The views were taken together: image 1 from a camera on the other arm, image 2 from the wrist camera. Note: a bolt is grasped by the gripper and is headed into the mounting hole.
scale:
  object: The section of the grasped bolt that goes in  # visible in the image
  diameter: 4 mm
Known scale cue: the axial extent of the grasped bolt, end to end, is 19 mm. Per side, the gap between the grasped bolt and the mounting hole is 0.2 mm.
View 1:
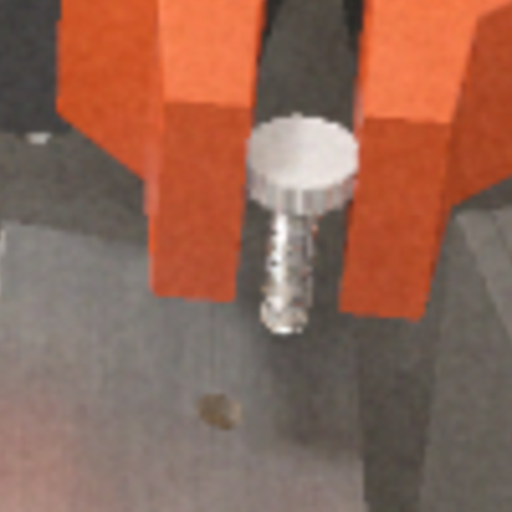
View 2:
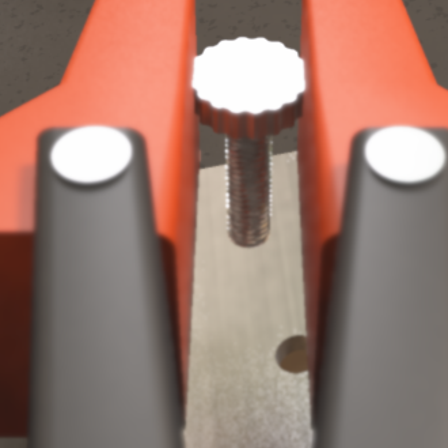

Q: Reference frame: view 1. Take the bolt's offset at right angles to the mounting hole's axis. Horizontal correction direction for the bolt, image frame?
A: left
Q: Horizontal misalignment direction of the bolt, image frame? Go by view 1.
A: right
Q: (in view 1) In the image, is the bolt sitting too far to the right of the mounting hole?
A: Yes
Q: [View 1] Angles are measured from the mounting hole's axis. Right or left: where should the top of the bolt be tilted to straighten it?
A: right
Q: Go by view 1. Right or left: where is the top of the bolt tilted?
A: left
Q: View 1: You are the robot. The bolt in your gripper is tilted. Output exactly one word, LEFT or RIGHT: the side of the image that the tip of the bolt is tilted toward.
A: RIGHT
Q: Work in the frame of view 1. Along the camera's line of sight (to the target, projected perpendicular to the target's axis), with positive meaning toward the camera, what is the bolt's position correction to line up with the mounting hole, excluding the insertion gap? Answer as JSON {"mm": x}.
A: {"mm": -2.3}
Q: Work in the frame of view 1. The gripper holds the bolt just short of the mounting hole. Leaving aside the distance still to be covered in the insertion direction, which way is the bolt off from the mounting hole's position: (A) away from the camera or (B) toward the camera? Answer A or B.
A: B
